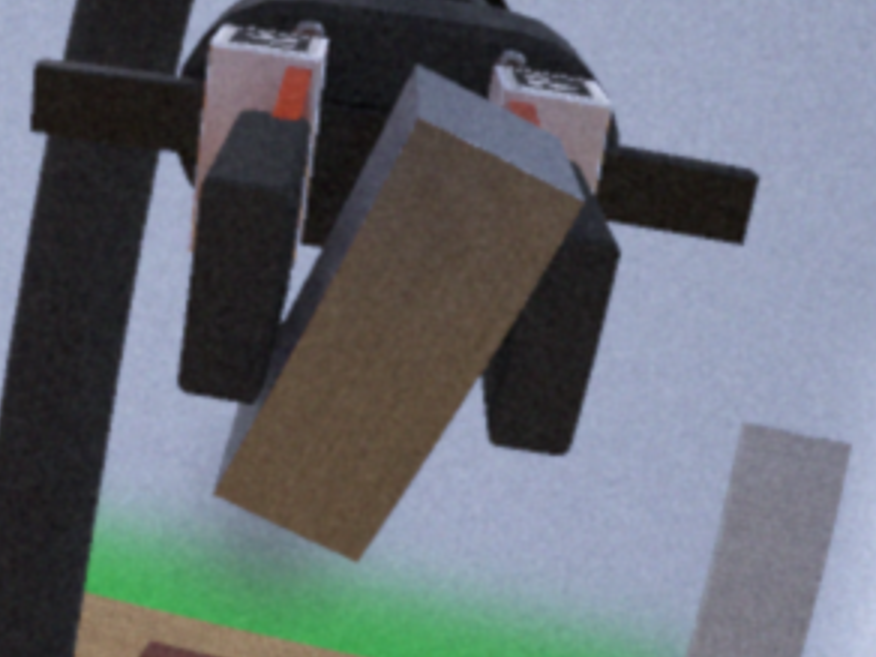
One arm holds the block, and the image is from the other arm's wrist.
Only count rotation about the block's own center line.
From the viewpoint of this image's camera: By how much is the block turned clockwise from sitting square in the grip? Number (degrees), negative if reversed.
18

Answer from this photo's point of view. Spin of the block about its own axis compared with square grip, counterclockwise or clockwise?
clockwise
